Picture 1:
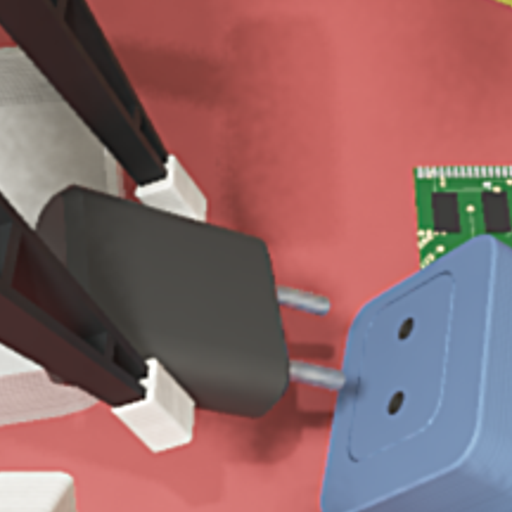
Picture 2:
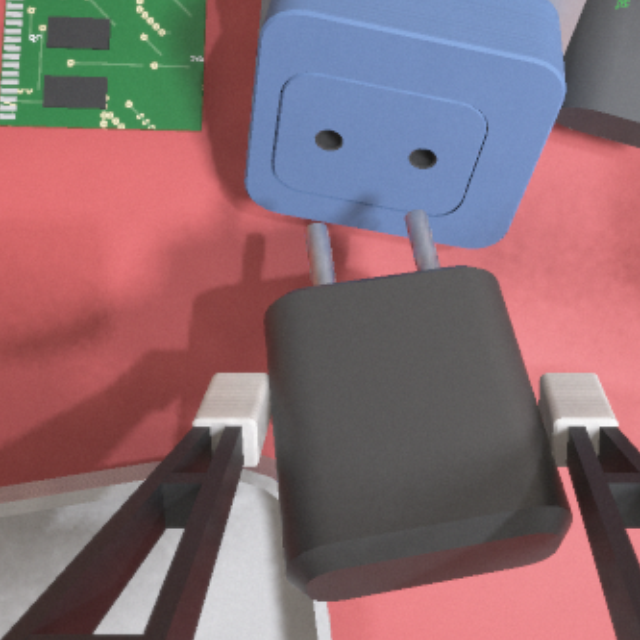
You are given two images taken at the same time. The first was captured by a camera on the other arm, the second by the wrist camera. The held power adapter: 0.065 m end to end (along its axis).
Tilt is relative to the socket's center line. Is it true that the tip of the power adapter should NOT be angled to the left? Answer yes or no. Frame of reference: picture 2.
yes
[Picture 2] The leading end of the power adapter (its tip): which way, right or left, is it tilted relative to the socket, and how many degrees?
Left, 14°
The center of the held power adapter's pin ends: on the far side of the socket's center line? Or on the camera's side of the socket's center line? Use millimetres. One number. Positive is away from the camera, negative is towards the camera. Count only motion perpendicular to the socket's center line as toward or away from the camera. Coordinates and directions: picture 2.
+4.0
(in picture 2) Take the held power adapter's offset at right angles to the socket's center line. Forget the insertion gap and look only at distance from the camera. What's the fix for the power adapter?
Move it toward the camera.
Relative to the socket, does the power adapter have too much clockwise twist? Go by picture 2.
No.
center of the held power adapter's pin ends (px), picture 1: (332, 343)
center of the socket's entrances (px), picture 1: (401, 365)
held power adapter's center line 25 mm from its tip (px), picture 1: (235, 320)
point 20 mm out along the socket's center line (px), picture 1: (328, 327)
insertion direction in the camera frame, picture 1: [0.74, 0.46, 0.49]
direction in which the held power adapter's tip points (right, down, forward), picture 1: [0.72, 0.26, 0.64]
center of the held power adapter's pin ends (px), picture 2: (365, 221)
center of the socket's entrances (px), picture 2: (376, 149)
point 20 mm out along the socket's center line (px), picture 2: (365, 223)
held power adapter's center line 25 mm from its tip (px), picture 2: (387, 331)
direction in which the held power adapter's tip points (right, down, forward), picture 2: [-0.18, -0.71, 0.68]
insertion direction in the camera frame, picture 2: [0.07, -0.70, 0.71]
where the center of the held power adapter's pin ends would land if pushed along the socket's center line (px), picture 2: (373, 164)
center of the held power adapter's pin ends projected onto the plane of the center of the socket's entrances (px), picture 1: (389, 372)
